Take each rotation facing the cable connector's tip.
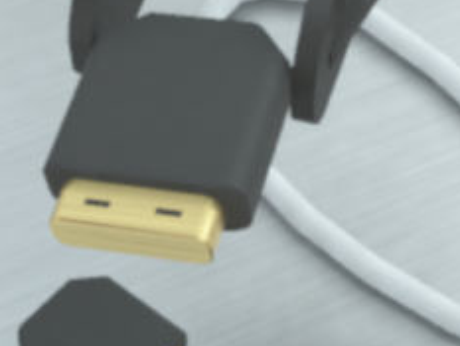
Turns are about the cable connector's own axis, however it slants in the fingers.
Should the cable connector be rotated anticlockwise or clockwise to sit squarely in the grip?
Clockwise
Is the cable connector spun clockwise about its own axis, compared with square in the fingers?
No
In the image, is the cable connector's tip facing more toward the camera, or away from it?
Toward
